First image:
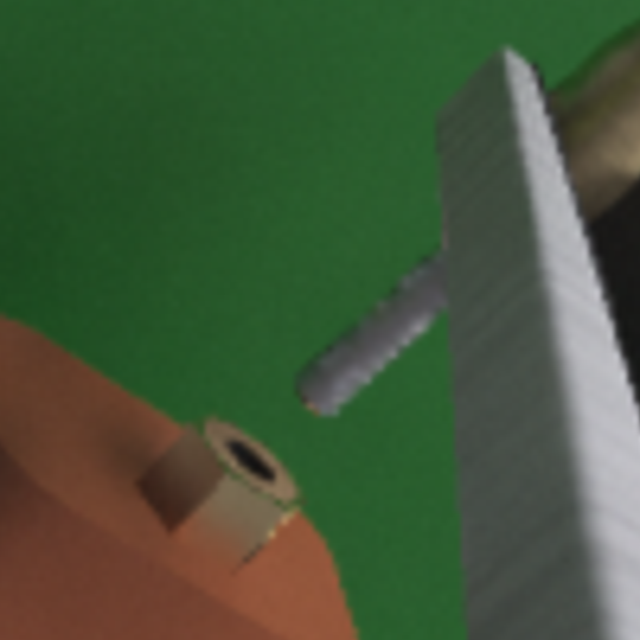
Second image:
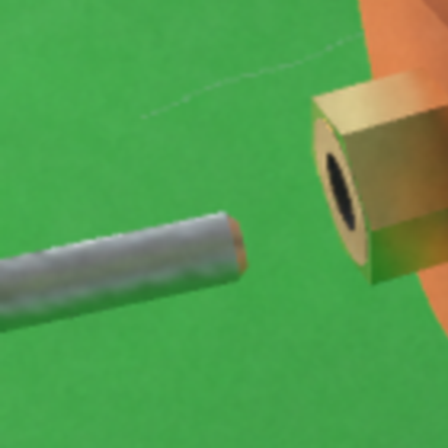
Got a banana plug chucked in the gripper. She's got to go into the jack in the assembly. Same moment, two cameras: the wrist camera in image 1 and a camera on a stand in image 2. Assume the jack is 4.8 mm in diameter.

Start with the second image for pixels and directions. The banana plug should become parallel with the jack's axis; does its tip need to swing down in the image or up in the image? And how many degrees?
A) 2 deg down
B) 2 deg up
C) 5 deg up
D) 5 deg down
C
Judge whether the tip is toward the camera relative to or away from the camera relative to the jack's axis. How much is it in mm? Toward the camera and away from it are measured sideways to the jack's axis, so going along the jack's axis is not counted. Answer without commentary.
1.7 mm away
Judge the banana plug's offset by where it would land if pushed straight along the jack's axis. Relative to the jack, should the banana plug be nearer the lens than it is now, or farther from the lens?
Nearer
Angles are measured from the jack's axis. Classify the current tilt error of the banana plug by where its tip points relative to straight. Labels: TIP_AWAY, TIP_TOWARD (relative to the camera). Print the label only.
TIP_TOWARD
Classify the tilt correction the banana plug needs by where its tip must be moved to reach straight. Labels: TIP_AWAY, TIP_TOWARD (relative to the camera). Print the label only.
TIP_AWAY
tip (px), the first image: x=307, y=399
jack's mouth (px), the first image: x=250, y=461
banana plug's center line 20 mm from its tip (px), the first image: x=506, y=218
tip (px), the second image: x=241, y=244
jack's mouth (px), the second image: x=341, y=191
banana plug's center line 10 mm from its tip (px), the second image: x=58, y=283
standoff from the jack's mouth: 5.8 mm
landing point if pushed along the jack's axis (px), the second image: x=342, y=214
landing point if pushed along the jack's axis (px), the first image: x=256, y=454
